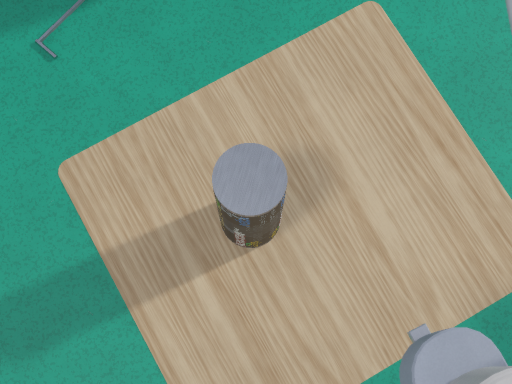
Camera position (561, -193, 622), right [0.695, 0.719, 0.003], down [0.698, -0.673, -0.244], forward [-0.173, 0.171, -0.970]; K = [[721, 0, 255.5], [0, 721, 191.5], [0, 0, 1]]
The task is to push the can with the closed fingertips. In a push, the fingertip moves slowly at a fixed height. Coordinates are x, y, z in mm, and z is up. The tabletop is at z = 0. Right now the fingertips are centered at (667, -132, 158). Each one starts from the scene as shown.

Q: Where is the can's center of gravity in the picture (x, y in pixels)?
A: (250, 200)

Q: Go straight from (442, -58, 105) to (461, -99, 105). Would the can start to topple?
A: Yes.

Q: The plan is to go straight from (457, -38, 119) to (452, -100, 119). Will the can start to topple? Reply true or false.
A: true
